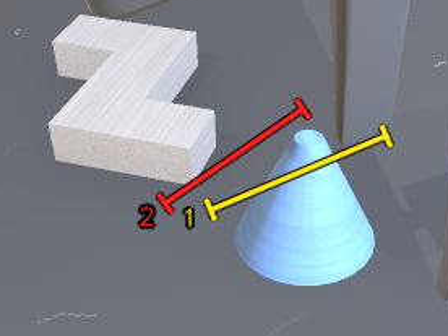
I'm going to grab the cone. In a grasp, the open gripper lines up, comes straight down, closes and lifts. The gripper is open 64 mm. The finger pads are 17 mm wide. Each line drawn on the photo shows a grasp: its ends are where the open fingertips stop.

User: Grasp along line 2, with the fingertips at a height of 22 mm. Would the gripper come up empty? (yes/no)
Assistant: yes
